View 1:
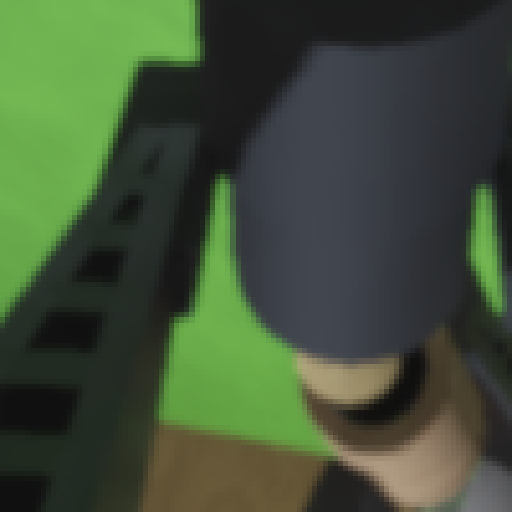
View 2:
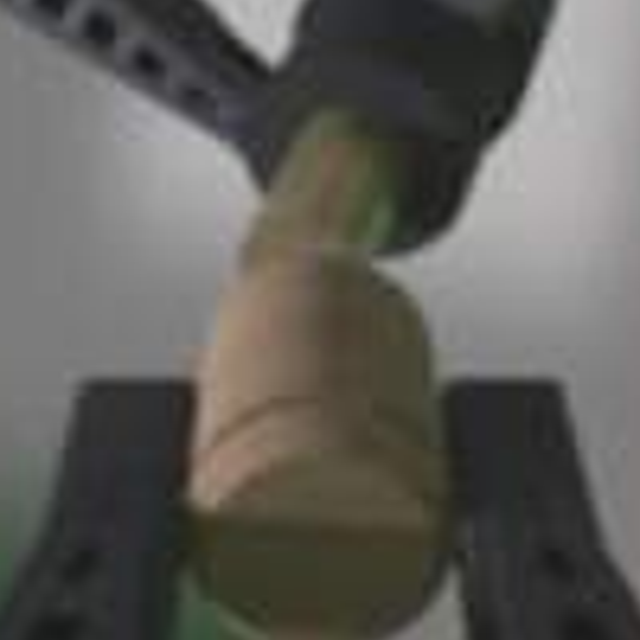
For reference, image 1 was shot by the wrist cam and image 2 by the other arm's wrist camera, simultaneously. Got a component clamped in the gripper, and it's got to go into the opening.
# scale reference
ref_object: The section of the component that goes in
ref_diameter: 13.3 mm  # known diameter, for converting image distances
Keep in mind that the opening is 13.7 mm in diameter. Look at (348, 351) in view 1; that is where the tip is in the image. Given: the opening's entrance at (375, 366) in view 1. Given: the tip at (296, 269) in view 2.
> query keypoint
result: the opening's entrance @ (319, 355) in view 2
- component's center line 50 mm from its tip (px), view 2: (410, 54)
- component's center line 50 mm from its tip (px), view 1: (356, 92)
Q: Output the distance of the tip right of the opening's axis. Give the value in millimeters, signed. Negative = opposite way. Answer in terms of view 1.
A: -0.2
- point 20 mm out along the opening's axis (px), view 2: (319, 256)
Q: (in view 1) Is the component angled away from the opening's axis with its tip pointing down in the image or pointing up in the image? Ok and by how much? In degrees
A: down, 11.2°
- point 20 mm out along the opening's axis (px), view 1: (340, 315)
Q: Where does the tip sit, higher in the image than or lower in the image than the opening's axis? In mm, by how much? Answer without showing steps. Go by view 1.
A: lower, 2.6 mm
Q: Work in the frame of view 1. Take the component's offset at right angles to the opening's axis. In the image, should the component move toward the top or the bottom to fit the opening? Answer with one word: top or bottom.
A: top
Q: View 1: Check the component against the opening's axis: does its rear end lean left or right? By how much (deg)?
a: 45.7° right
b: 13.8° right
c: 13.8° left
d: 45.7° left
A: b
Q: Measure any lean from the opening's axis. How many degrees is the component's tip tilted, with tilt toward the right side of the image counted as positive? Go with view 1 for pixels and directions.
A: -13.8°
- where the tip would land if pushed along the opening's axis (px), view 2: (294, 345)
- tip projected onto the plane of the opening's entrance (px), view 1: (374, 388)
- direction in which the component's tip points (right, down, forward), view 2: [-0.28, 0.38, -0.88]
